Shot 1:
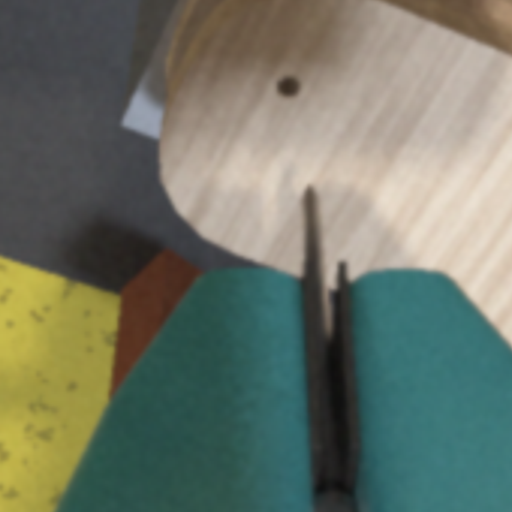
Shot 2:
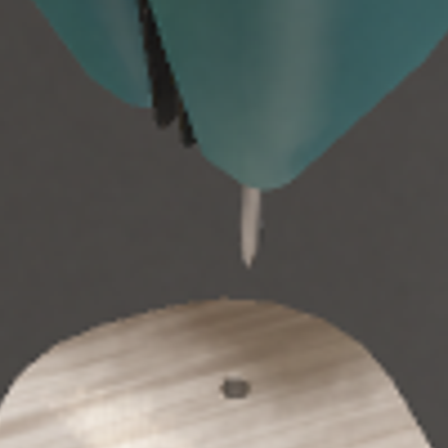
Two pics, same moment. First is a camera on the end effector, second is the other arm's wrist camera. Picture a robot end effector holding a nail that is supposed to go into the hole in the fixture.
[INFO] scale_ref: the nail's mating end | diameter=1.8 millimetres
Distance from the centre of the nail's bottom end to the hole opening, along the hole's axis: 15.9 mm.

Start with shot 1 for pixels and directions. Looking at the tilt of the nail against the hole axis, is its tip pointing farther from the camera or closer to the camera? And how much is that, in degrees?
0.4° farther

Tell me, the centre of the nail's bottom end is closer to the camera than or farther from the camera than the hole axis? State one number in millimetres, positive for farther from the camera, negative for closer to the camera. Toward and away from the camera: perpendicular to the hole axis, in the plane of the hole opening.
1

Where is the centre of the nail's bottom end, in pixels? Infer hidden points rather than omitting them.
[309, 184]

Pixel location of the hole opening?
[288, 87]

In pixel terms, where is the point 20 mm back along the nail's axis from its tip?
[319, 327]

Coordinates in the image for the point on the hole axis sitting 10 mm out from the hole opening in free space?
[291, 140]

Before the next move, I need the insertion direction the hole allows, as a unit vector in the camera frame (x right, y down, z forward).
[0.02, -0.61, 0.79]

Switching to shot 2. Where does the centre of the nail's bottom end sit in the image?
[248, 265]

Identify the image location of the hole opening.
[234, 387]

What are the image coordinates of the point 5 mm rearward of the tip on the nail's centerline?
[251, 218]

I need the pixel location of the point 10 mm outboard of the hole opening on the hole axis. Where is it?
[240, 301]

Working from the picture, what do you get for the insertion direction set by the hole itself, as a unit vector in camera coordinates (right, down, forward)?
[-0.02, 0.63, 0.78]

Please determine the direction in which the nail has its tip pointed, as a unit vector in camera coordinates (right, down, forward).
[-0.02, 0.64, 0.77]

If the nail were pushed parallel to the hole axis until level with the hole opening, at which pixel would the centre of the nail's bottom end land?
[239, 403]

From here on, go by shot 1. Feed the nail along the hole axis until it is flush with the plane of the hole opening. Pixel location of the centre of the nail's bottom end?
[302, 95]
